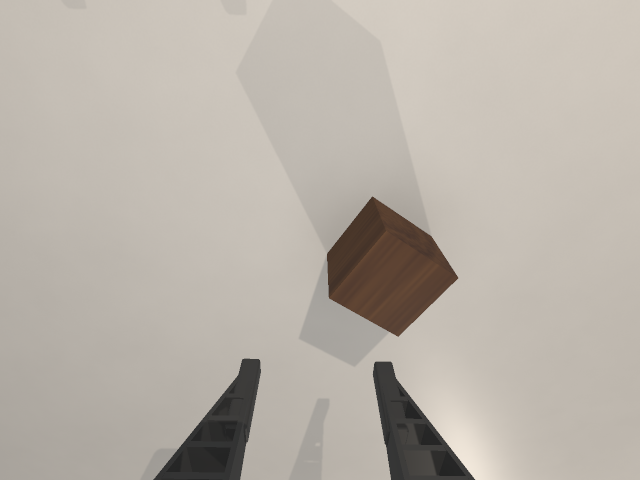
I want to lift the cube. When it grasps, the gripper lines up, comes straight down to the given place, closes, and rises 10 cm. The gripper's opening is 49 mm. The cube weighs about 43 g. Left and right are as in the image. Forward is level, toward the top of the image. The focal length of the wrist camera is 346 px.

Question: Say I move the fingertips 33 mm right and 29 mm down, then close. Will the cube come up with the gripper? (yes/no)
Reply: no

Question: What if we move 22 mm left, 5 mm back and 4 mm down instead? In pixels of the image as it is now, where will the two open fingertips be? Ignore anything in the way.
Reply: (213, 367) and (322, 369)

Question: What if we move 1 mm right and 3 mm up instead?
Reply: (260, 372) and (375, 374)

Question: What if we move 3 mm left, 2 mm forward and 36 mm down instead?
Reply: (264, 309) and (357, 311)

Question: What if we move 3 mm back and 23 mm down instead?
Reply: (267, 334) and (366, 336)
